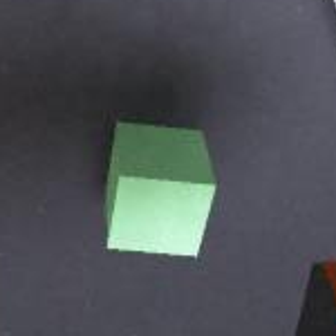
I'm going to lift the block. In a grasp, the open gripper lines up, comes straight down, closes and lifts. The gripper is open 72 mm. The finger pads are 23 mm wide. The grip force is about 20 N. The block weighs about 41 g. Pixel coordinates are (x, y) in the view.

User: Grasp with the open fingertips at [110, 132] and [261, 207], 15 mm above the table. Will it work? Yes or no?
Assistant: Yes
